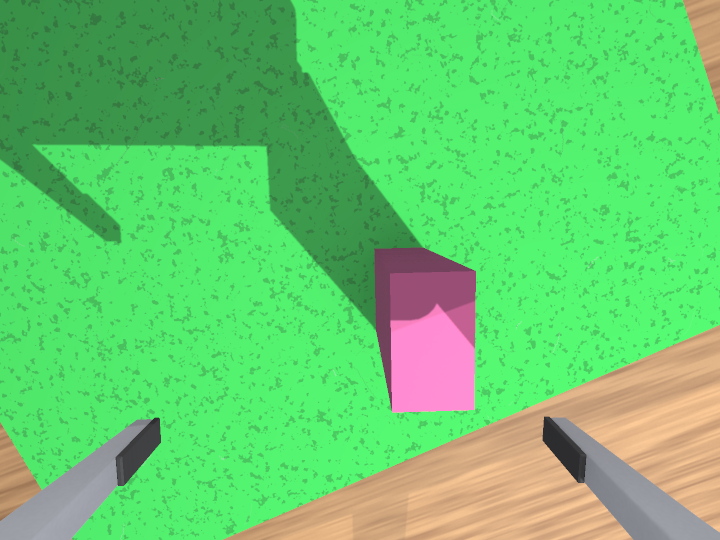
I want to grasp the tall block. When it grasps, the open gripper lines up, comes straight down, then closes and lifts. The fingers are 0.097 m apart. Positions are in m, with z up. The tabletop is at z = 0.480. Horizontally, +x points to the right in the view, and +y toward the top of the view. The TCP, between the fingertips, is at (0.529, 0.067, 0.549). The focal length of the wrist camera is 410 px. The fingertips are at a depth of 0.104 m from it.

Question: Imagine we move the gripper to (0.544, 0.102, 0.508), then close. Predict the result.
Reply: It's held firmly, and lifts cleanly.

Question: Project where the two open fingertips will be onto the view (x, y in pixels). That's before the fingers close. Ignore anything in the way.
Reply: (253, 271) and (536, 272)

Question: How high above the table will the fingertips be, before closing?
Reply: 0.028 m

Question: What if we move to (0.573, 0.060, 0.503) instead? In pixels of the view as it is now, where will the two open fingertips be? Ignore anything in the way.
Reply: (341, 383) and (602, 383)

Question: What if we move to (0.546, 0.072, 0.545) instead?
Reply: (231, 406) and (600, 405)

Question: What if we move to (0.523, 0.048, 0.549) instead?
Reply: (144, 502) and (517, 499)

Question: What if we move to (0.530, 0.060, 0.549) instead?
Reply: (167, 455) and (545, 453)

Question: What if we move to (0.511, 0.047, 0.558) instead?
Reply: (72, 530) and (482, 527)

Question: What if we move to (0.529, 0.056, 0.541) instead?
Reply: (176, 454) and (528, 453)
